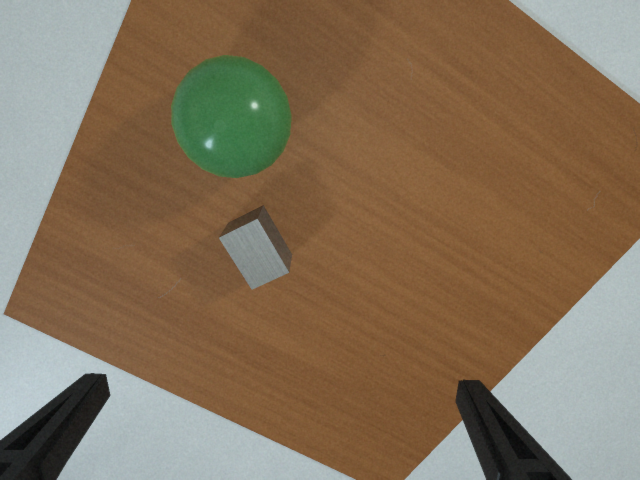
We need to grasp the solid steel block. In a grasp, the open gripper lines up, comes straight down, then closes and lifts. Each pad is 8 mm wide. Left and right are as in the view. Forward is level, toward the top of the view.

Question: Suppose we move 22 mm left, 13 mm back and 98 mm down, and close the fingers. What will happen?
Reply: A finger catches its edge, and pushes it aside.
